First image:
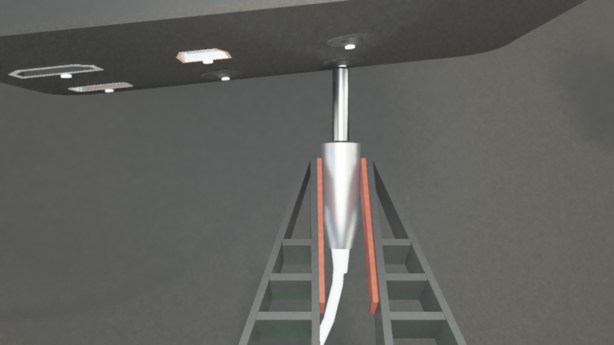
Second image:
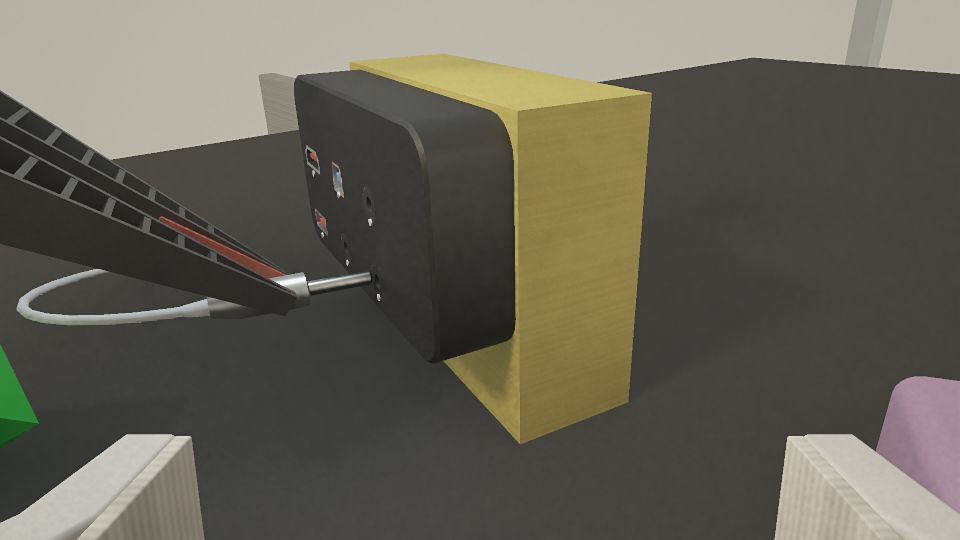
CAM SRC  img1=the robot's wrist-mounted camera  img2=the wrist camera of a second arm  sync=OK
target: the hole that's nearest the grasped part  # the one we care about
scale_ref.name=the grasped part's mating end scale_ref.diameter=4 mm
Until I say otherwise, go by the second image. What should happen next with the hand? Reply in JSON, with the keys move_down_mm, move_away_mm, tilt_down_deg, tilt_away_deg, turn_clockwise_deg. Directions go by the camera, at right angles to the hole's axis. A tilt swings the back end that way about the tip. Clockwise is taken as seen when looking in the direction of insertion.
{"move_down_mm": 1.6, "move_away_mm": -0.2, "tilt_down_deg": 3, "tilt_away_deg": -5, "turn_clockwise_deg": 0}
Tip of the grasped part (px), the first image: x=340, y=67
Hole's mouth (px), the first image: x=343, y=62
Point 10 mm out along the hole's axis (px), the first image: x=347, y=103
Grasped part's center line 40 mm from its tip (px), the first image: x=340, y=235
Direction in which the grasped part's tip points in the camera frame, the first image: [0.00, -1.00, -0.03]
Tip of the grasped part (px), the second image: x=371, y=277
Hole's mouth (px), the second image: x=377, y=281
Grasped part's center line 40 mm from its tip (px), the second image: x=220, y=305
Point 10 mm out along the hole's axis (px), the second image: x=343, y=289
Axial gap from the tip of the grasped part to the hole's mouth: 1.4 mm
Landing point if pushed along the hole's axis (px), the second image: x=376, y=275
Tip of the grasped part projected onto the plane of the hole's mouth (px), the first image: x=340, y=61
